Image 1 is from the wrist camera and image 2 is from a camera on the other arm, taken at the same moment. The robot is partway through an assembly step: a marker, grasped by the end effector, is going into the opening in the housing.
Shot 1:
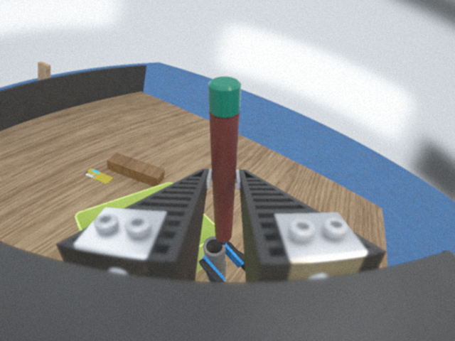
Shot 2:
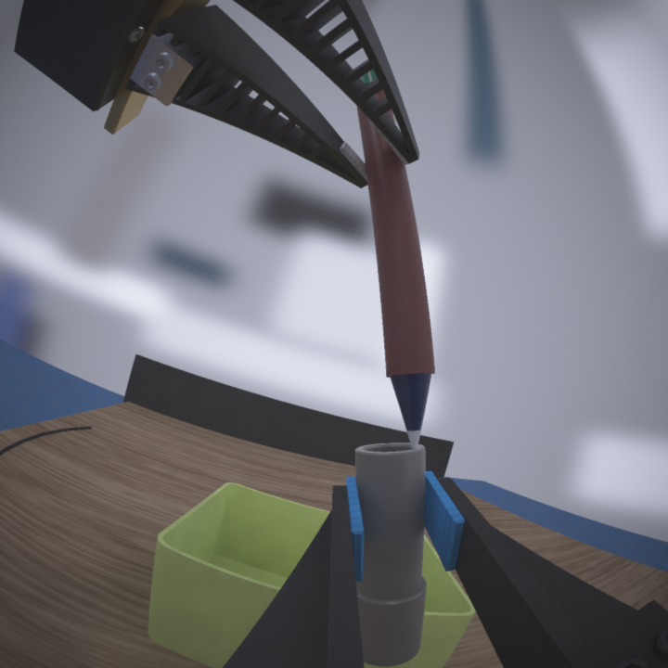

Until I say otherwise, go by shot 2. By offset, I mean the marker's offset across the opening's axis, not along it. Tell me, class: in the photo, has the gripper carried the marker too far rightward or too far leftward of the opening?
It has carried it too far rightward.

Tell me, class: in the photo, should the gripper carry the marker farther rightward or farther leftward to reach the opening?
It should carry it farther leftward.

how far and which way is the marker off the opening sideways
6 mm right

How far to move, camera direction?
4 mm away from the camera.
